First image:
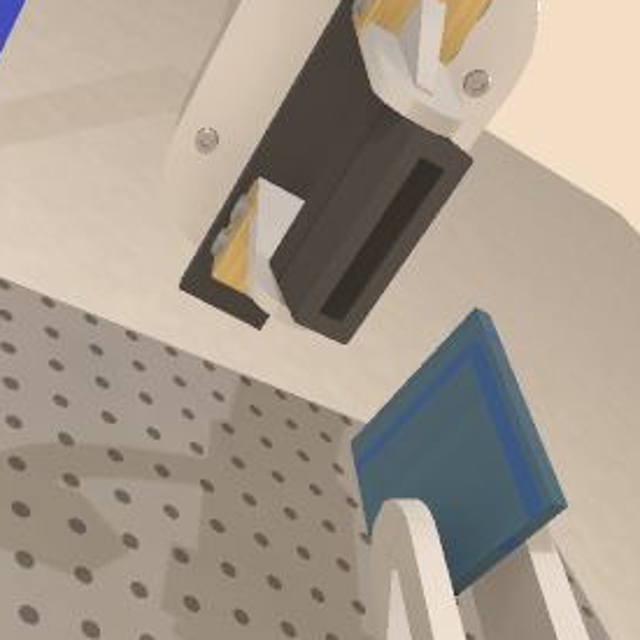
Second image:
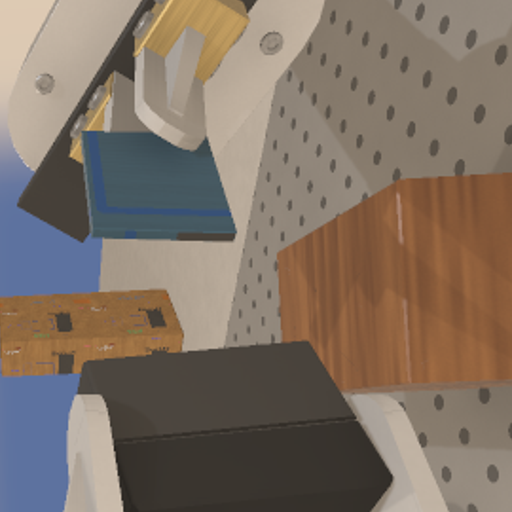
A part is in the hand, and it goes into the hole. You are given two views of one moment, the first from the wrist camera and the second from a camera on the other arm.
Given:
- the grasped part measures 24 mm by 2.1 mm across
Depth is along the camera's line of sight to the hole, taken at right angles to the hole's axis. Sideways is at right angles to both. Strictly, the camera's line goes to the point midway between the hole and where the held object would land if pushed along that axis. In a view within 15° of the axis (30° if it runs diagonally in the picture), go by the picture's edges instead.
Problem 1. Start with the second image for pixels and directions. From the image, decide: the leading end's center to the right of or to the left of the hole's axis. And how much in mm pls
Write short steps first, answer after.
Leading end at [163, 235], hole at [189, 375]
Gap along the axis ≈ 31.8 mm
Pushed straight in, it lands at [233, 370]
Its miss has a component of 41.6 px to the right
Scale that way ≈ 7.42 px/mm
Offset = 41.6 / 7.42 = 5.6 mm
Answer: Right, 5.6 mm

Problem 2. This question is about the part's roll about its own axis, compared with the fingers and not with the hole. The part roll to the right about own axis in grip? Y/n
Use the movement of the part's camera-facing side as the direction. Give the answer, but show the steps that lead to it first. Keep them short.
Across its leading end, its midline runs from [92, 233] to [235, 237]
Square in the fingers, that would run from [103, 208] to [220, 261]
So it's rolled about 26° to the left
Answer: No

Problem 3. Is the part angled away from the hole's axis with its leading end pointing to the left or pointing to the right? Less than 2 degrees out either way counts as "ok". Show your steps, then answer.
Leading end at [163, 235]
30 mm back along its center line: [143, 141]
If it were straight, that would be at [115, 142]
The difference has a component of 26.1 px to the right
At about 5.48 px/mm, that's 26.1 / 5.48 = 4.8 mm
Its back end leans asin(4.8 / 30) = 9° that way, so its leading end points to the left
Answer: Left
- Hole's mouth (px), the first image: [379, 244]
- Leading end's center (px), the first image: [415, 381]
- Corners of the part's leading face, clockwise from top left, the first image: [474, 305], [489, 313], [362, 446], [349, 441]
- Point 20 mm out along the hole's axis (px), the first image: [419, 299]
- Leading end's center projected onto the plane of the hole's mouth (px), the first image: [353, 280]
